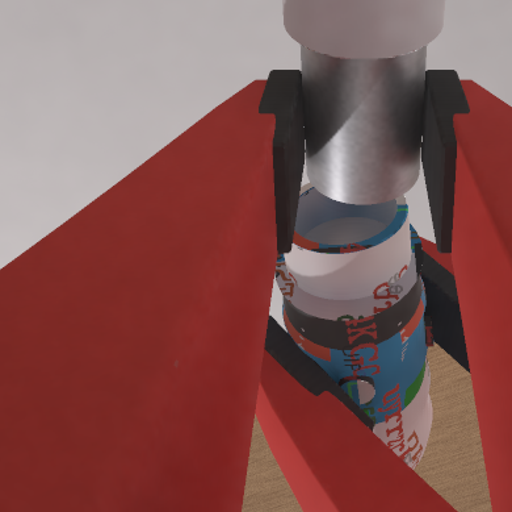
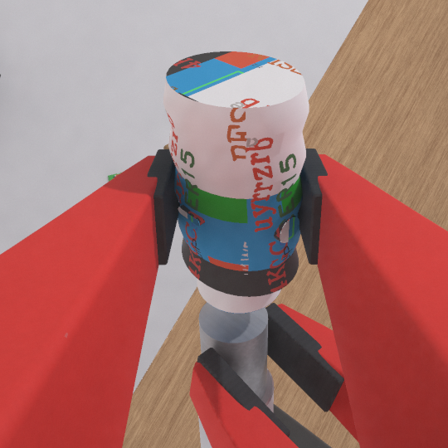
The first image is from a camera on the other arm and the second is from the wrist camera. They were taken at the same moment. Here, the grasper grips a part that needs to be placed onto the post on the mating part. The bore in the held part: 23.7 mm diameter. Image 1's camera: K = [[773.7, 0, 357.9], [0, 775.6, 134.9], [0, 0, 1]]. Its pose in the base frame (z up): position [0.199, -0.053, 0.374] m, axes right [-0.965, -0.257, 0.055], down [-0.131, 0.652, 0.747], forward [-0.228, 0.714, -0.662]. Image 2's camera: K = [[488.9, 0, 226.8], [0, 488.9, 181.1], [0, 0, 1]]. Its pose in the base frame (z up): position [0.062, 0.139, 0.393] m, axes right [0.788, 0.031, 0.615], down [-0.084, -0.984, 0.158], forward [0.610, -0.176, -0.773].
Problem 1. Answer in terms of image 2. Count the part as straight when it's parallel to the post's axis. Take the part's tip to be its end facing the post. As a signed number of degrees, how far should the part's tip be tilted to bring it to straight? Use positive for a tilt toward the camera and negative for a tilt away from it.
+7°

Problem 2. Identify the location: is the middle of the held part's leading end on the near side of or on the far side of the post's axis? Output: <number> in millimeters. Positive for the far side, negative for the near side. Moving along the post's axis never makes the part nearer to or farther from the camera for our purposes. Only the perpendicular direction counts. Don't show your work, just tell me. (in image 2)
3.8

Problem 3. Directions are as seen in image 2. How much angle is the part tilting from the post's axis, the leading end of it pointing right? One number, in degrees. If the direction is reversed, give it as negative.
1

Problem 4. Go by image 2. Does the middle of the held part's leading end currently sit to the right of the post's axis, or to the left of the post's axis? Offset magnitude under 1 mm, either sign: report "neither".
right

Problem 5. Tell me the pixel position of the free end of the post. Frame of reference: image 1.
(363, 167)

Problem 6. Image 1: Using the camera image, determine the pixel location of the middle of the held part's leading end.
(342, 209)

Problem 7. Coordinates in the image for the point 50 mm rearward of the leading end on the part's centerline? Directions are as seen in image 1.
(362, 370)

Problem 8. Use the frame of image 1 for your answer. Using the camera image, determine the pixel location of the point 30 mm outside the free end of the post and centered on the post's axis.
(362, 270)

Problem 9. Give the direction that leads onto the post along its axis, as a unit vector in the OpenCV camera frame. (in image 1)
[0.00, -0.81, -0.58]

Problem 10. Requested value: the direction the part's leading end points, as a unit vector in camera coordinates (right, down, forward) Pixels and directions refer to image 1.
[-0.09, -0.85, -0.52]

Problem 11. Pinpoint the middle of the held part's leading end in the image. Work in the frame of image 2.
(239, 279)

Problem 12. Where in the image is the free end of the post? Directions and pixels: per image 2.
(233, 316)

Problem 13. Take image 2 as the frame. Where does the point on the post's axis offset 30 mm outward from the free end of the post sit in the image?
(231, 244)

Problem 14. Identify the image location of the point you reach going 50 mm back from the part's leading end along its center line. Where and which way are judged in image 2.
(235, 152)

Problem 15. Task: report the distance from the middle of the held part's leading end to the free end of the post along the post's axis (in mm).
12.6 mm

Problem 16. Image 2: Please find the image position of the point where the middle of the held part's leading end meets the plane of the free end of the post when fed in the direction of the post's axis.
(240, 308)

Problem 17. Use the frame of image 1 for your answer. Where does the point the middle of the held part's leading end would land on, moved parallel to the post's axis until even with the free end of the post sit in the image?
(342, 163)
